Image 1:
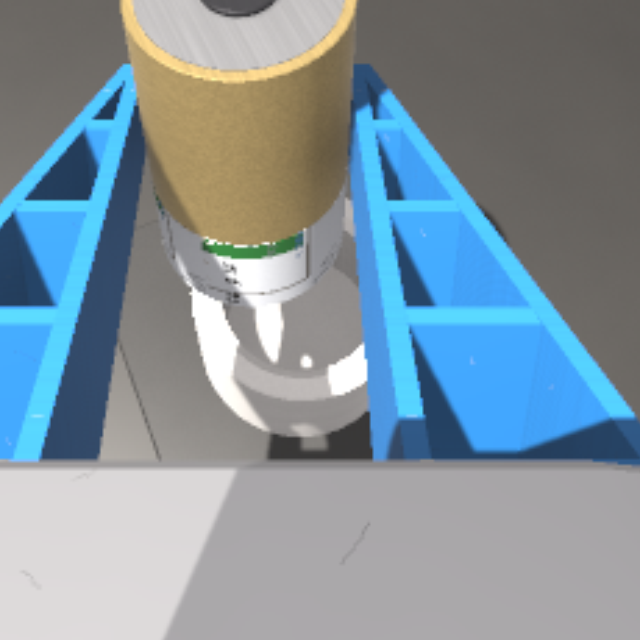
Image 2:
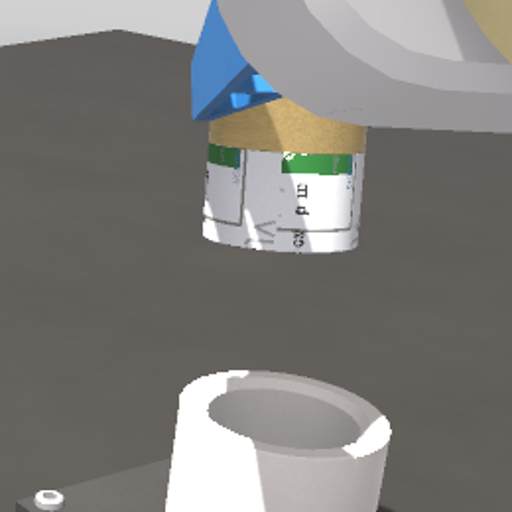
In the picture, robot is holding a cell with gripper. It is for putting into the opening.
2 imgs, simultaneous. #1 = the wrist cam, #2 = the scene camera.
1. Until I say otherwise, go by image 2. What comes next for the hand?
Swing the cell's upper end 4.3° right and 7.4° towards the camera, pivoting on its bottom. Shift the cell 6.9 mm right and 7.4 mm away from the camera. Then guide it straight in.

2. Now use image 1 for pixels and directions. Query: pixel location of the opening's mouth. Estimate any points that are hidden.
(301, 287)

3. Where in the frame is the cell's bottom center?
(253, 225)

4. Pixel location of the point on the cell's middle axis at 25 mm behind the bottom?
(248, 143)

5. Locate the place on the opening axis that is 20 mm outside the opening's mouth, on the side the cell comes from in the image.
(302, 252)

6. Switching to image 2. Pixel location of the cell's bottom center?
(279, 240)

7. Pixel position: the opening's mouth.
(284, 411)

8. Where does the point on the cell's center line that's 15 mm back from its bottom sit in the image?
(284, 171)

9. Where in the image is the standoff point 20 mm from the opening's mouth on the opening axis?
(297, 329)

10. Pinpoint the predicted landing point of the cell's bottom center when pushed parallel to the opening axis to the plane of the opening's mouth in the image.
(252, 419)

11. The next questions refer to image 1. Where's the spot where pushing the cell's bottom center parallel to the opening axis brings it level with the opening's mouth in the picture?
(257, 303)

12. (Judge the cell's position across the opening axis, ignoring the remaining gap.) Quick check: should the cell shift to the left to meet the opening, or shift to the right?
It should shift to the right.
